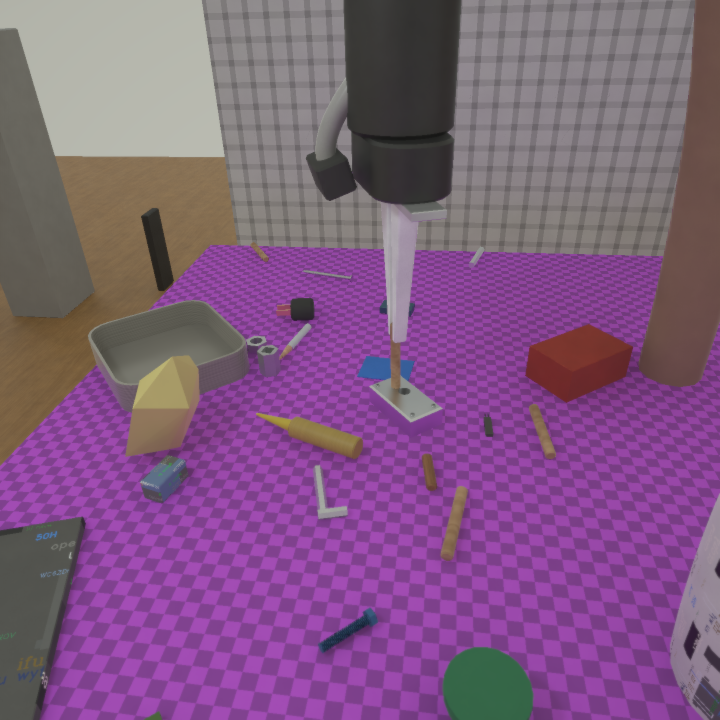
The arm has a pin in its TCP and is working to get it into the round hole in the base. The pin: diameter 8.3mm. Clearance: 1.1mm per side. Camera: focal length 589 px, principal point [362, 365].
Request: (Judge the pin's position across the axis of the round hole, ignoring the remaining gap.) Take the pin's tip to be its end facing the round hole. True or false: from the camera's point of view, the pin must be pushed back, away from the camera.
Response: False

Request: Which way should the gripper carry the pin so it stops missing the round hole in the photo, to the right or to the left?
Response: It should carry it to the right.
